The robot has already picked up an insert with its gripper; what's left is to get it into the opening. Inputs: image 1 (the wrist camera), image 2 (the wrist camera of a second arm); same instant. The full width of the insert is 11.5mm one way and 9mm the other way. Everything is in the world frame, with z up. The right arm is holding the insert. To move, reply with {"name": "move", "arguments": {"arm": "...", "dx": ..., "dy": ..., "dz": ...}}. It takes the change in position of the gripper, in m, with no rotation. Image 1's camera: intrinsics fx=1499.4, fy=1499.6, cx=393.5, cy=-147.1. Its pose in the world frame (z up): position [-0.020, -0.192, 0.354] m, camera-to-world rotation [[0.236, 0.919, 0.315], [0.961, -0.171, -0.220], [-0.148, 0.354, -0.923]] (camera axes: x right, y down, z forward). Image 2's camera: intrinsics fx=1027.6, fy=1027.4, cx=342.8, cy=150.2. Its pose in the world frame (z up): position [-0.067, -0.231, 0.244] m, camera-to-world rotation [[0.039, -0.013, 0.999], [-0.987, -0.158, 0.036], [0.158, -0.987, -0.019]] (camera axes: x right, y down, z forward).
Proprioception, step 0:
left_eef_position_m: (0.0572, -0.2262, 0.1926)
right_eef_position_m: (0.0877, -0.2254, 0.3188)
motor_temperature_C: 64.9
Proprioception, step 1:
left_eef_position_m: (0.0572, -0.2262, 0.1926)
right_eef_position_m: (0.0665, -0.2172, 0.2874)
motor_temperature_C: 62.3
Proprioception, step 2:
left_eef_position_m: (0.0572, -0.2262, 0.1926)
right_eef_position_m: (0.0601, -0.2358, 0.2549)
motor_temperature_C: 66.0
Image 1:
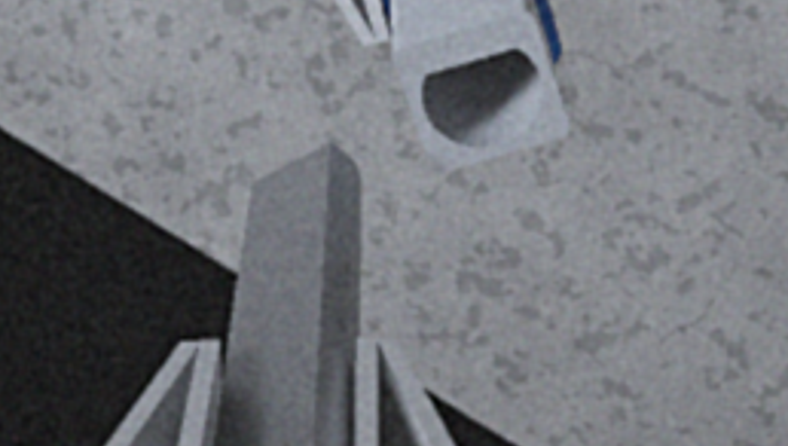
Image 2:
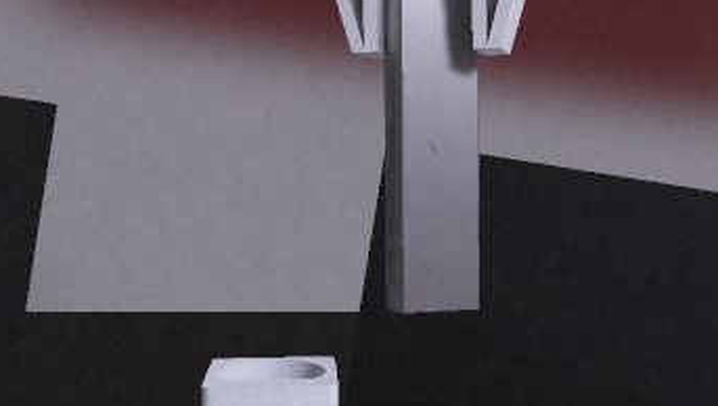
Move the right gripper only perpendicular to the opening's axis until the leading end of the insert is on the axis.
{"name": "move", "arguments": {"arm": "right", "dx": -0.0021, "dy": 0.0194, "dz": -0.0033}}

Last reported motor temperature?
66.0 C
